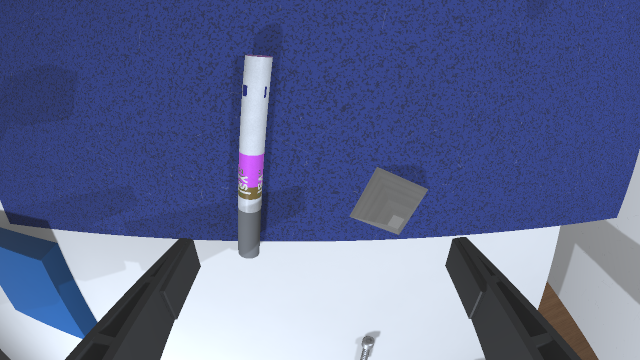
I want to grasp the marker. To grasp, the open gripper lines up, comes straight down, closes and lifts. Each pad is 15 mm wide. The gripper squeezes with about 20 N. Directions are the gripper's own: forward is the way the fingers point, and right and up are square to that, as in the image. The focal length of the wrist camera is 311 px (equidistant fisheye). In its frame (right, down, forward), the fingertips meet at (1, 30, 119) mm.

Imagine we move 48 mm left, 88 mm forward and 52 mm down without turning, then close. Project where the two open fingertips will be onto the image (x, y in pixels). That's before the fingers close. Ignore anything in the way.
(192, 230) and (328, 233)

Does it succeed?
Yes.

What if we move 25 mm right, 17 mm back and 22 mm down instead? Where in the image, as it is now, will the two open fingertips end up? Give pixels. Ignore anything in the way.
(256, 323) and (498, 310)

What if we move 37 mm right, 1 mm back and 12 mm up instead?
(283, 233) and (528, 224)

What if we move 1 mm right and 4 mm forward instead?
(203, 246) and (448, 245)

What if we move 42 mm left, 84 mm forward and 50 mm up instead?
(171, 98) and (339, 90)

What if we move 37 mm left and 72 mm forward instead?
(184, 178) and (348, 177)

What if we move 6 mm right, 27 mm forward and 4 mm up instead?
(225, 212) and (441, 210)

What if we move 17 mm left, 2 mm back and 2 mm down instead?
(162, 256) and (411, 260)

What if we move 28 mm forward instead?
(216, 216) and (429, 215)
